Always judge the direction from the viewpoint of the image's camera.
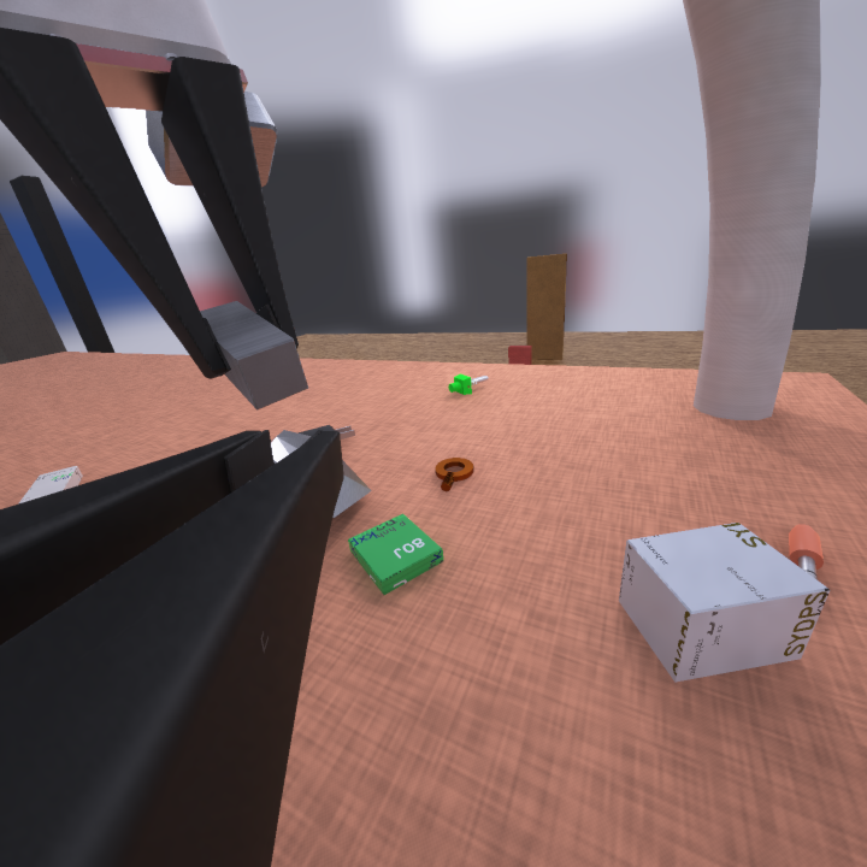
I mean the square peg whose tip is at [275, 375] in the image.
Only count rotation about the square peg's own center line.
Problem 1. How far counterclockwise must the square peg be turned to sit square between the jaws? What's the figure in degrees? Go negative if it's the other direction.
-6
